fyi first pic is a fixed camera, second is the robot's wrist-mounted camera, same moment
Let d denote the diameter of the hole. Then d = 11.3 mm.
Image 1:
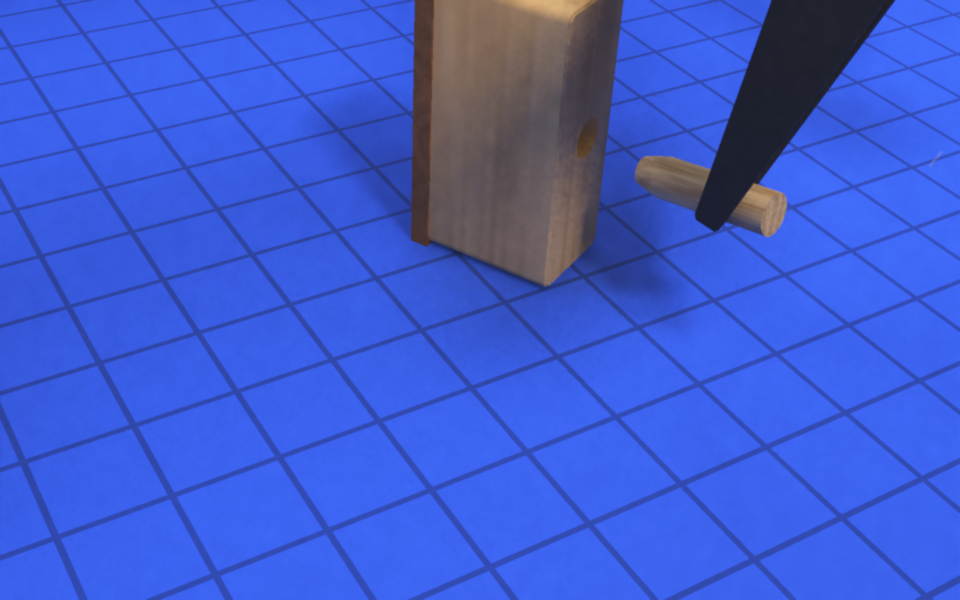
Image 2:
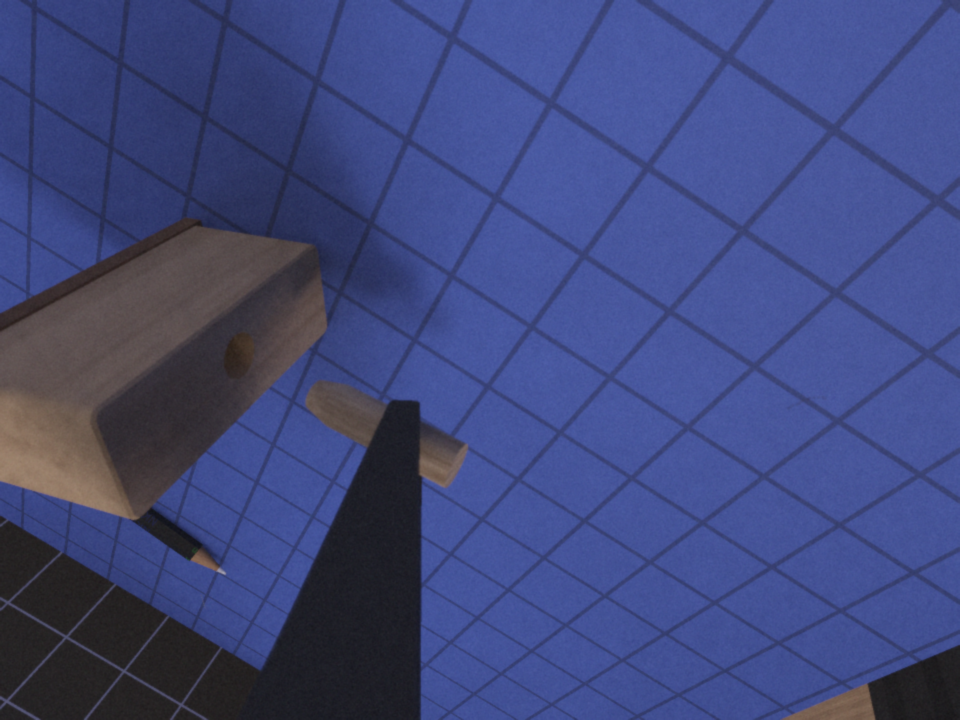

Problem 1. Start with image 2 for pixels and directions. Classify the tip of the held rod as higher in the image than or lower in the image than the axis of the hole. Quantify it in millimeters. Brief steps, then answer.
Leading end at [315, 393], hole at [239, 355]
Gap along the axis ≈ 19.0 mm
Pushed straight in, it lands at [243, 378]
Its miss has a component of 20.9 px toward the bottom of the picture
Scale that way ≈ 4.28 px/mm
Offset = 20.9 / 4.28 = 4.9 mm
Answer: 4.9 mm lower
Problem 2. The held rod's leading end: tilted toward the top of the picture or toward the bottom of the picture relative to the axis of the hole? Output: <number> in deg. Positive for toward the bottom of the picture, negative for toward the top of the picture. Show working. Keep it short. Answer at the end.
Leading end at [315, 393]
30 mm back along its center line: [428, 451]
If it were straight, that would be at [437, 420]
The difference has a component of 31.9 px toward the bottom of the picture
At about 4.59 px/mm, that's 31.9 / 4.59 = 6.9 mm
Its tail end leans asin(6.9 / 30) = 13° that way, so its leading end points toward the top of the picture
Answer: -13
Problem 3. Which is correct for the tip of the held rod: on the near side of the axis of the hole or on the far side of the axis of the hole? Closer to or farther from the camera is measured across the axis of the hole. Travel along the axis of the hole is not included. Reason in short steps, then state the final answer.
Image 2: leading end at [315, 393], hole at [239, 355]
Image 1: leading end at [643, 170], hole at [587, 138]
Let g be the gap along the axis, d the offset away from image 2's camera, and s the offset downward in image 2
s ≈ 4.9 mm
In image 2 it looks 17.8 mm out along the axis: 0.83 g + 0.56 d - 0.01 s = 17.8
In image 1 it looks 2.9 mm across the axis (down is positive): 0.99 d - 0.14 s = 2.9
Solving: g = 19.1 mm, d = 3.6 mm
Answer: far side
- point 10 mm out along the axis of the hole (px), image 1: [622, 150]
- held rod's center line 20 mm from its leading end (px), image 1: [711, 193]
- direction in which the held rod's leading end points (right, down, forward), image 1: [-0.72, -0.33, 0.60]
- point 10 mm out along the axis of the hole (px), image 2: [277, 363]
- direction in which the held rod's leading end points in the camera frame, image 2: [-0.89, -0.41, 0.22]
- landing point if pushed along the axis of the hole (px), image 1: [576, 146]
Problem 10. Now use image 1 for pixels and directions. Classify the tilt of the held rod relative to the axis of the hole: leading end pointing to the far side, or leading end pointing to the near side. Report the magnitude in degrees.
13 degrees to the far side
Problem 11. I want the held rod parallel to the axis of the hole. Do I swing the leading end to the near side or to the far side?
near side
